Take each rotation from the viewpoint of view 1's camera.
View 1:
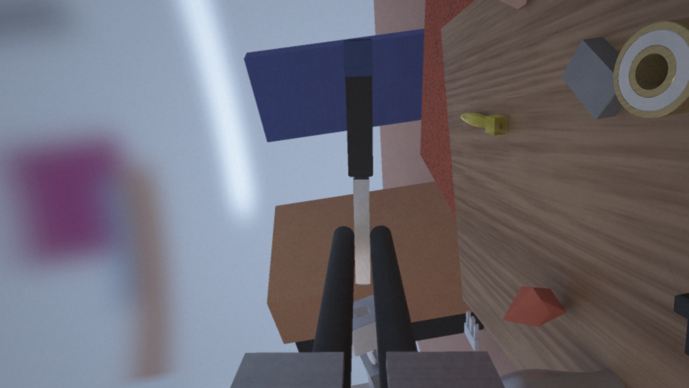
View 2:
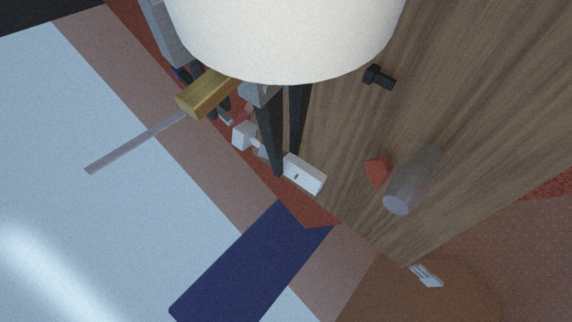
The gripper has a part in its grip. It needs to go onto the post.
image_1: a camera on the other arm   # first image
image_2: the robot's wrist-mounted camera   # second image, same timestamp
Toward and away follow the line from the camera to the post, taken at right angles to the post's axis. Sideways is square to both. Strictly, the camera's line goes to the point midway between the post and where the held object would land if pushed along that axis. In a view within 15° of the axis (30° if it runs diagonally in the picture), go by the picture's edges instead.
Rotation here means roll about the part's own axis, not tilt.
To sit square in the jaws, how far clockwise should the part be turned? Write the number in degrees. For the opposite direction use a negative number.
21
